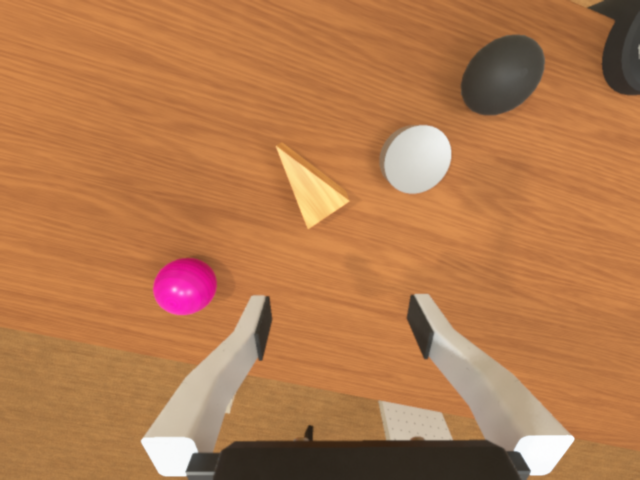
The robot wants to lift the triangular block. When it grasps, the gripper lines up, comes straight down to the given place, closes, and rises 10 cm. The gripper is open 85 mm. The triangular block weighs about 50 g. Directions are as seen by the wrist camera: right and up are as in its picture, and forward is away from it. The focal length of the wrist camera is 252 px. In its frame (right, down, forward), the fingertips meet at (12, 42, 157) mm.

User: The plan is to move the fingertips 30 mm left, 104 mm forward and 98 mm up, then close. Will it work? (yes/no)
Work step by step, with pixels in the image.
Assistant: Open fingertips: (261, 186) and (343, 184)
Their height above the table: 21 mm
Way in: a finger hits the triangular block at (345, 198).
Answer: no

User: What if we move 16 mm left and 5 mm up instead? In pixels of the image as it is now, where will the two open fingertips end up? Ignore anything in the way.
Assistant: (245, 299) and (382, 298)

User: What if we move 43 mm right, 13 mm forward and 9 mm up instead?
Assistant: (339, 289) and (466, 287)
